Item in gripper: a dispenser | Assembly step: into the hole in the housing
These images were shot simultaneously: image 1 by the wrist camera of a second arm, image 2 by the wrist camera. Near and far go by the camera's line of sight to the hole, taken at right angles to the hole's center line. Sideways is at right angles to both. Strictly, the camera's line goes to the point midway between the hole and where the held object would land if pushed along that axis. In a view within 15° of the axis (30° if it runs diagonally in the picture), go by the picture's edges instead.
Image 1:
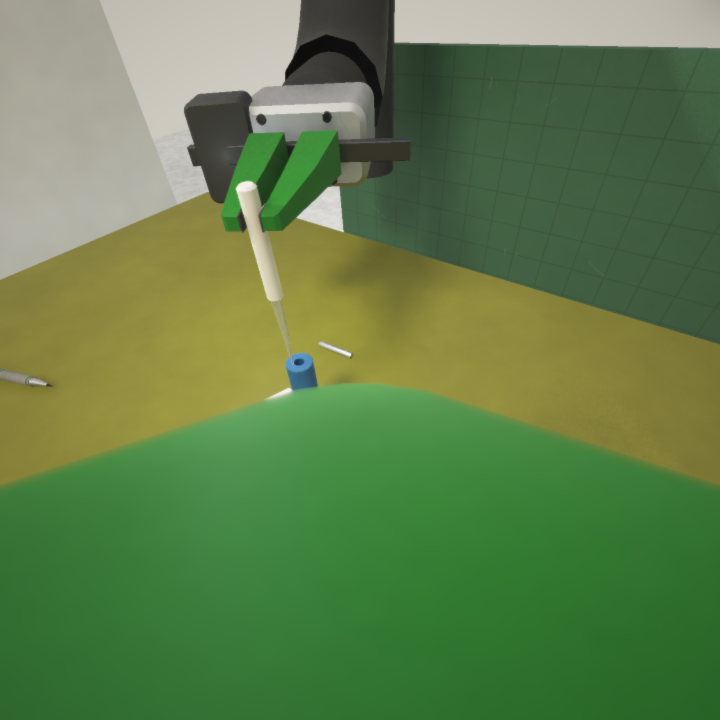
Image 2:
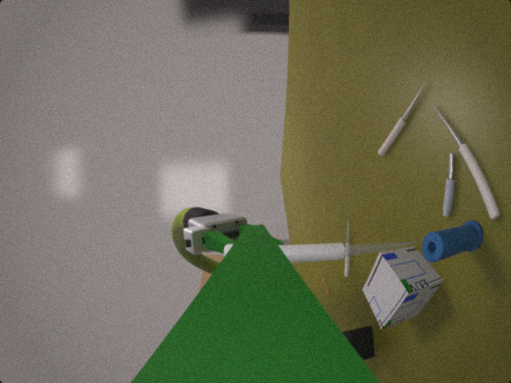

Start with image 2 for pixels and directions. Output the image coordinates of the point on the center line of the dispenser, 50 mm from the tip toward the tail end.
[330, 251]

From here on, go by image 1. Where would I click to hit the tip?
[293, 364]

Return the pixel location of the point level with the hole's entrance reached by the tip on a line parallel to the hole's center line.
[294, 371]

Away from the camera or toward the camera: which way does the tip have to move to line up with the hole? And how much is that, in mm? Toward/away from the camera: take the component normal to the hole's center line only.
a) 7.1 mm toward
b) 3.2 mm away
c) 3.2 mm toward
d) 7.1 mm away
d

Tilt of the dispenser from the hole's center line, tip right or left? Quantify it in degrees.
Right, 1 degree

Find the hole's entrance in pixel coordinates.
[299, 361]

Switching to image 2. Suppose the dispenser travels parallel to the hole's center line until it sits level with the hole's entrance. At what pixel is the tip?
[422, 240]

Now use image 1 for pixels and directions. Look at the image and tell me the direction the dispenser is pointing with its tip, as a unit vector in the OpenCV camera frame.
[0.06, 0.68, 0.73]

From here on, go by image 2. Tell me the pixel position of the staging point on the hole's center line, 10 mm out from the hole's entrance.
[419, 250]

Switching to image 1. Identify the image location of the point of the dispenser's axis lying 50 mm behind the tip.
[272, 286]

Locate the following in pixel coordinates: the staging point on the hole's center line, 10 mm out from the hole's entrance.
[296, 348]

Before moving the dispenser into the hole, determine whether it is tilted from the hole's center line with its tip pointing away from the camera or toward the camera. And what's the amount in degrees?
Away, 2 degrees

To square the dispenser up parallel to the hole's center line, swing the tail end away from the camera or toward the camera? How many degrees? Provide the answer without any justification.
Away, 2 degrees

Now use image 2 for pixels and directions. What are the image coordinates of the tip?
[415, 242]

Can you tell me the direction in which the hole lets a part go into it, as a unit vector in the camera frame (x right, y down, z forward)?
[1.00, 0.00, 0.00]

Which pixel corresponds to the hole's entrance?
[431, 247]
